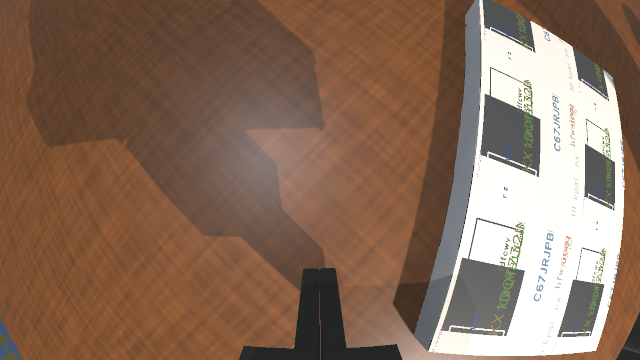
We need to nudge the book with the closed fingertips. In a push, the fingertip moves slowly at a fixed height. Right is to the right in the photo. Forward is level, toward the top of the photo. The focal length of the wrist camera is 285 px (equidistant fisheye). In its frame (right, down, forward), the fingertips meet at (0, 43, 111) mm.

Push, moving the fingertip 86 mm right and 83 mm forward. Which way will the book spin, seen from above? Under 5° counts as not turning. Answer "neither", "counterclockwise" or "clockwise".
clockwise

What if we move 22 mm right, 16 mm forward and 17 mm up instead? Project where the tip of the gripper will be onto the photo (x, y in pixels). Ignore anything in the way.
(380, 247)

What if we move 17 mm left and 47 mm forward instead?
(278, 172)

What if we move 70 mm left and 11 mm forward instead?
(164, 251)
